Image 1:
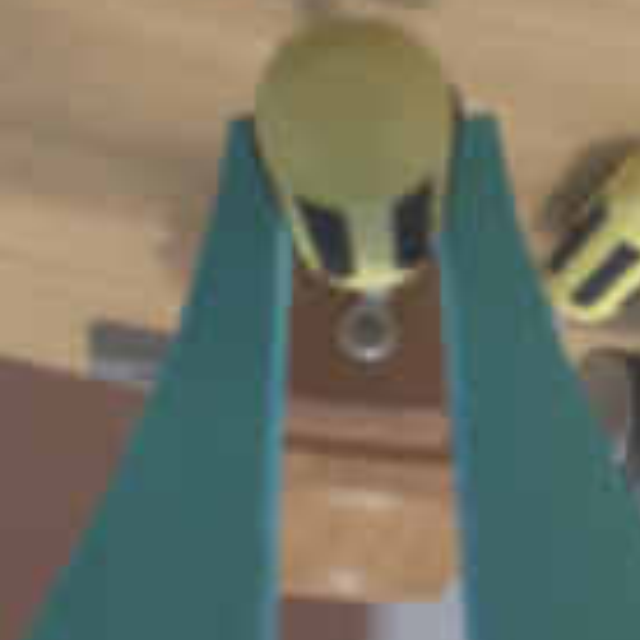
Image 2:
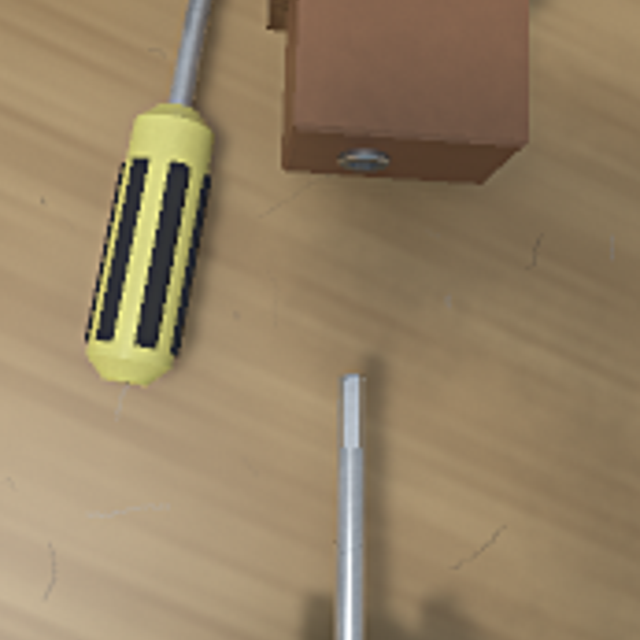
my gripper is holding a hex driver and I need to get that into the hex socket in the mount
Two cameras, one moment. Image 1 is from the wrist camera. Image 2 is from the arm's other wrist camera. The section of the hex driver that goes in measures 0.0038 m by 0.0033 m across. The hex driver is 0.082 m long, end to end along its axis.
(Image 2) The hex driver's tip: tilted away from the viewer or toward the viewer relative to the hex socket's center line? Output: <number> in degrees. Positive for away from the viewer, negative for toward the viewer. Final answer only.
6

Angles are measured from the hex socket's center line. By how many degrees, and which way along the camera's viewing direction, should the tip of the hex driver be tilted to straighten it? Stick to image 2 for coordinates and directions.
6° toward the camera

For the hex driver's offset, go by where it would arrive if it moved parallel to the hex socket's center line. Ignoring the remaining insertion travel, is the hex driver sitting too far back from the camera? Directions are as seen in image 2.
No.

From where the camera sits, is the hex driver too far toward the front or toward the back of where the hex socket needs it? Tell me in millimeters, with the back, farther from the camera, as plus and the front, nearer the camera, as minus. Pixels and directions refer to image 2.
-2 mm

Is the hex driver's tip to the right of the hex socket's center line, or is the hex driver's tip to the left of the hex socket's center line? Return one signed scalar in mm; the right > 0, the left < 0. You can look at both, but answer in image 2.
-1

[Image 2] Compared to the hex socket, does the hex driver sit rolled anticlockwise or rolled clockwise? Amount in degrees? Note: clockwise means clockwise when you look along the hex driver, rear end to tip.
Hard to tell from this view: somewhere between 27° clockwise and 12° anticlockwise. I'd look again from closer, or from another side.

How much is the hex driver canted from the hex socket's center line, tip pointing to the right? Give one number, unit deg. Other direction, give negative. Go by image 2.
-1
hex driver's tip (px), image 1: [375, 287]
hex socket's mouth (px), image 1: [368, 328]
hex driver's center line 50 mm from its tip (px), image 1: [364, 199]
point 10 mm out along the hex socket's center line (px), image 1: [367, 311]
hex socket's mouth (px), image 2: [364, 165]
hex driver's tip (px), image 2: [351, 376]
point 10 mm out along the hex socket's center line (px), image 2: [362, 231]
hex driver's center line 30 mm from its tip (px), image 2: [349, 607]
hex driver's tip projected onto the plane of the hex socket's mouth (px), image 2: [357, 160]
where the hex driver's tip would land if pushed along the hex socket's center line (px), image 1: [377, 346]
